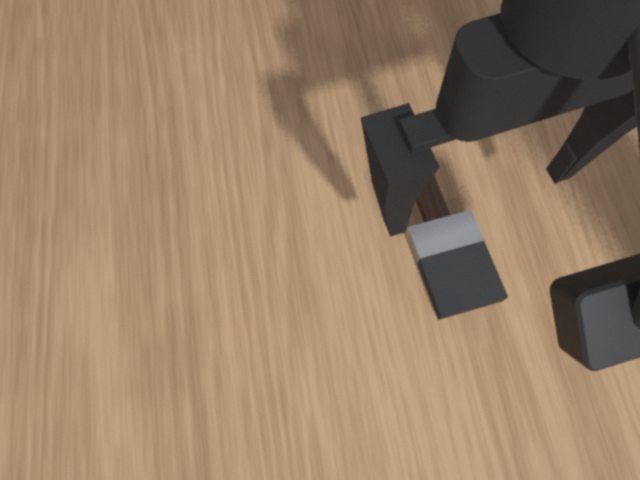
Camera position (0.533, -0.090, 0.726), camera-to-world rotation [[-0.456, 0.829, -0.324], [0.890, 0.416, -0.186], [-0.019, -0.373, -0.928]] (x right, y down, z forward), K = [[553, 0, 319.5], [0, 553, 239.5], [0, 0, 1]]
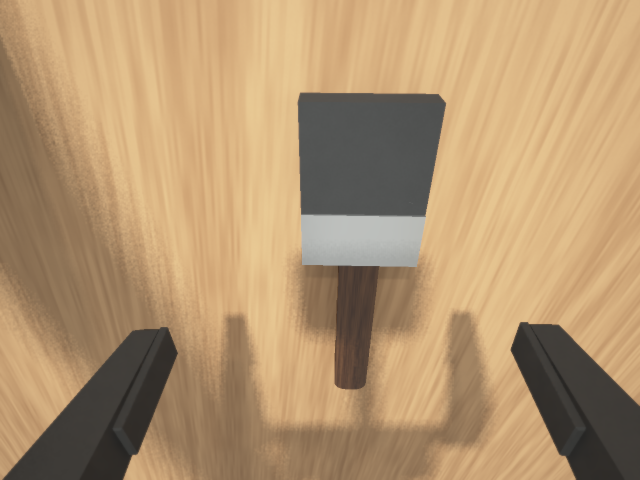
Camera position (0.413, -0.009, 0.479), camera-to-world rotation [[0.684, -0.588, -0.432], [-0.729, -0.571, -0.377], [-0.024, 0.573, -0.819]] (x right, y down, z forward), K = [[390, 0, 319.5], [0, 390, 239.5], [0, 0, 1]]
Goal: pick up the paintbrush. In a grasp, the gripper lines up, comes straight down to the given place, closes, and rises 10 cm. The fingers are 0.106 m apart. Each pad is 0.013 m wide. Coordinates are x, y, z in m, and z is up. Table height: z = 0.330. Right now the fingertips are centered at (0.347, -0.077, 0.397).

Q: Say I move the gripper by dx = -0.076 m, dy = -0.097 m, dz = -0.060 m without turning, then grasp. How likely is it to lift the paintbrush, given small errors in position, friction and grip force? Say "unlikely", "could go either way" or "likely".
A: unlikely

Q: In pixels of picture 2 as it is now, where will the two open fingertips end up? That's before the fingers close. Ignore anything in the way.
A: (277, 396) and (450, 395)
